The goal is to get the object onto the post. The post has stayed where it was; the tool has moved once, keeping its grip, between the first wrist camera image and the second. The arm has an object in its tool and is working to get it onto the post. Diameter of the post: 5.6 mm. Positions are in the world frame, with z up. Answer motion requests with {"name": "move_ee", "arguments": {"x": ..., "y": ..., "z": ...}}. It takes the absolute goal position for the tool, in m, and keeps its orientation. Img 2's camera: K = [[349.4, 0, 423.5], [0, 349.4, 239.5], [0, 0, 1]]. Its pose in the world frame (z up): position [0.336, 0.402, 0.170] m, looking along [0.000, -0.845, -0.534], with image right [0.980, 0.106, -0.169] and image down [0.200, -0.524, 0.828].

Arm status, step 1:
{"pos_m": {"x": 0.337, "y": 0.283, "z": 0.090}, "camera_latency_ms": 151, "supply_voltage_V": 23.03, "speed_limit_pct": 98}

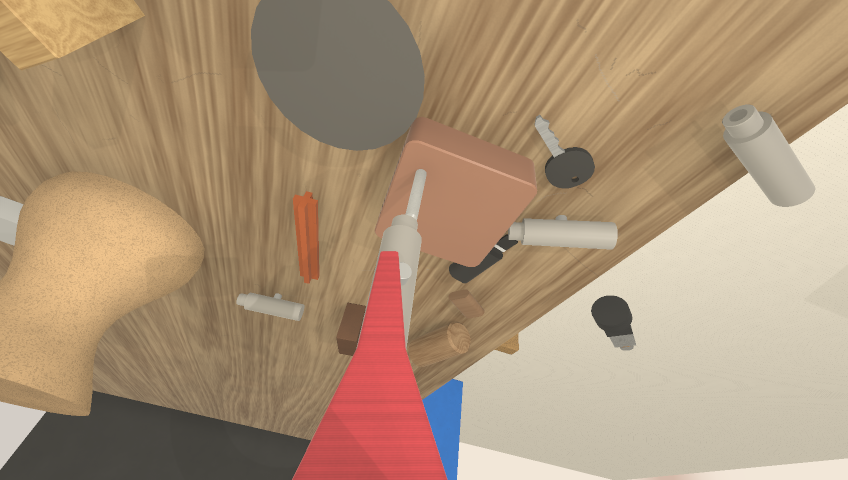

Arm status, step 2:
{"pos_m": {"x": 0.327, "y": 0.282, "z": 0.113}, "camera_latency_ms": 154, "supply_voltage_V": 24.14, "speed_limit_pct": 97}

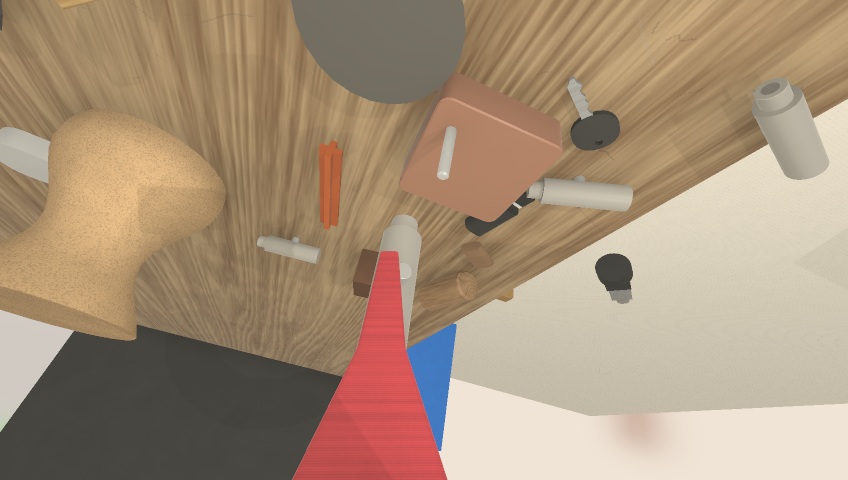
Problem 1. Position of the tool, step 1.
{"x": 0.337, "y": 0.283, "z": 0.090}
